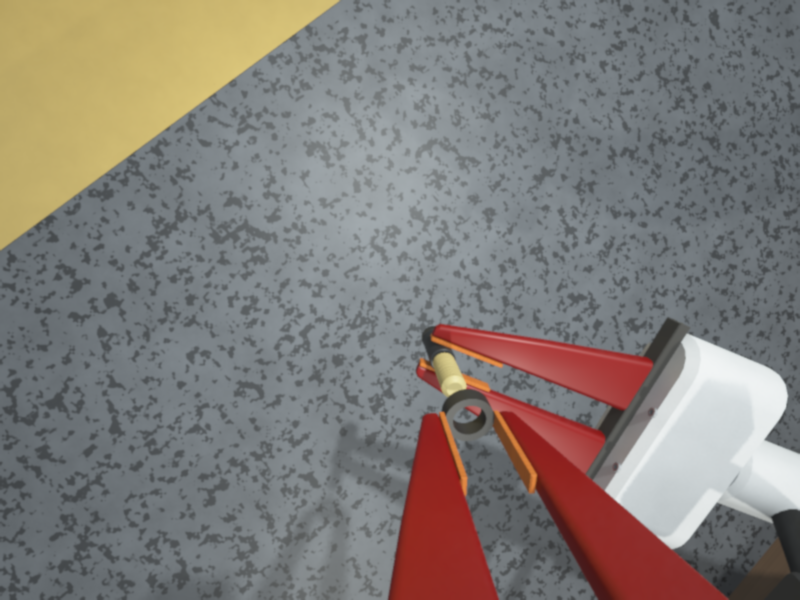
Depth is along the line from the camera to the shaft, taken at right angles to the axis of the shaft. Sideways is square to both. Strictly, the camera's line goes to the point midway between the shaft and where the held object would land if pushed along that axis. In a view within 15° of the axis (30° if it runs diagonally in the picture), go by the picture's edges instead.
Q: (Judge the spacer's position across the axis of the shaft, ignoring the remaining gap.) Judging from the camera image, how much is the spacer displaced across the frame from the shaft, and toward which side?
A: 0.8 mm toward the right

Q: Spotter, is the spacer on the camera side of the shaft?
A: No

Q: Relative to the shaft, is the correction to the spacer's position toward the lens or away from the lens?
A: Toward the lens
